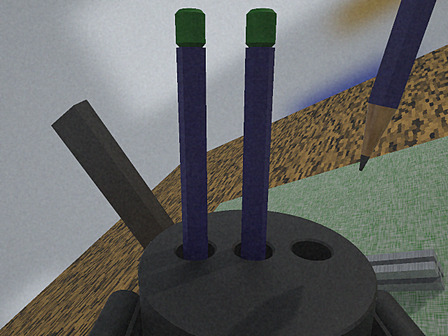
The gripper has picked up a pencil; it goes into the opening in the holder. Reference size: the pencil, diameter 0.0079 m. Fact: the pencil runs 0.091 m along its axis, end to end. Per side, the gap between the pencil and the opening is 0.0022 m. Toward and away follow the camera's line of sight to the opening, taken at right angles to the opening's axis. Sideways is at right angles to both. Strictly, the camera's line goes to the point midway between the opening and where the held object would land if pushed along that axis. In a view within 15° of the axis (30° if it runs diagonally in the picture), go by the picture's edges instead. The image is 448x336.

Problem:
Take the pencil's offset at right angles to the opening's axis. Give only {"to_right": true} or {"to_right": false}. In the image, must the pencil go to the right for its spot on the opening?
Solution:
{"to_right": false}

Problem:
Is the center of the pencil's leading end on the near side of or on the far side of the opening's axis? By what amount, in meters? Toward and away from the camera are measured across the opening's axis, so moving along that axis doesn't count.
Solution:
0.0048 m to the near side

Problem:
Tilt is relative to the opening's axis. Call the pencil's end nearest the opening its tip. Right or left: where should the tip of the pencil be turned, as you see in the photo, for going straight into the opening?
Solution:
right

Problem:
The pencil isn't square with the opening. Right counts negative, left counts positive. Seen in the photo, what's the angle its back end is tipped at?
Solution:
-10.5°

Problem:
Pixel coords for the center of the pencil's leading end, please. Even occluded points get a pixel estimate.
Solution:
[360, 170]

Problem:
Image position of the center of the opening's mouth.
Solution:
[311, 248]

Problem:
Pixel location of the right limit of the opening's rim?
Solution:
[331, 252]

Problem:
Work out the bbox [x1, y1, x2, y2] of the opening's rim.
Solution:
[291, 239, 331, 259]

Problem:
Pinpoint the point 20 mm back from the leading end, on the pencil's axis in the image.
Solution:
[385, 96]

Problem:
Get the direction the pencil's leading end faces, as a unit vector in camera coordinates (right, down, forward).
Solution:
[-0.18, 0.93, 0.31]

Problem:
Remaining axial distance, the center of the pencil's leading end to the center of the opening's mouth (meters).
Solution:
0.0288 m

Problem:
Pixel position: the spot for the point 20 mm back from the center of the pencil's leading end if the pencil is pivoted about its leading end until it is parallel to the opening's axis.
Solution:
[370, 94]

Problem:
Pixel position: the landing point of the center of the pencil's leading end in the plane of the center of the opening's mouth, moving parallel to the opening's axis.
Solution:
[348, 263]
